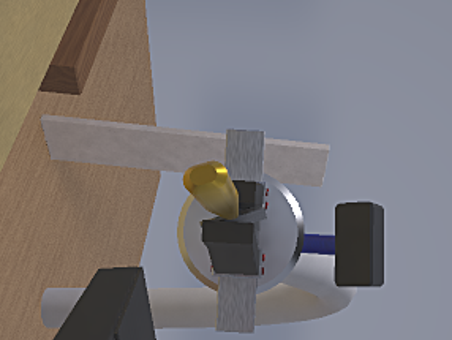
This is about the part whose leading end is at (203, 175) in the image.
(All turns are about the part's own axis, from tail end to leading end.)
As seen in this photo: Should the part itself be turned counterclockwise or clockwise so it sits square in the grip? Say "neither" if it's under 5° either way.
Clockwise
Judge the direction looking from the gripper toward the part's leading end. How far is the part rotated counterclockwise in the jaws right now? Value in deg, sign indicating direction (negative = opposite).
-20
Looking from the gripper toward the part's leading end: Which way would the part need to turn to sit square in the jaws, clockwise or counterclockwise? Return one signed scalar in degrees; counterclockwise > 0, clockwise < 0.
20
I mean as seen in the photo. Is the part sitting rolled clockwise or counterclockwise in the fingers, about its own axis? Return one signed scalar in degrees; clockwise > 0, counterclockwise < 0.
-20
